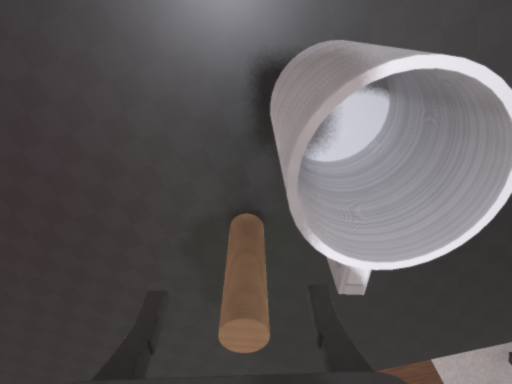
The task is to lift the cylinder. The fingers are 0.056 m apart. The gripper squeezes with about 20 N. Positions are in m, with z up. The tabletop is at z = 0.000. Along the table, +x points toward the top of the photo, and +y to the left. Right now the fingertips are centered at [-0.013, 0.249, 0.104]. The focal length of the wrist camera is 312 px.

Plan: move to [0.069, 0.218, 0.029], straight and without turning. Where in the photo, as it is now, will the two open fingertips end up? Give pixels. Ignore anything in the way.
[245, 60] and [358, 55]

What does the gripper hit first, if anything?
The mug
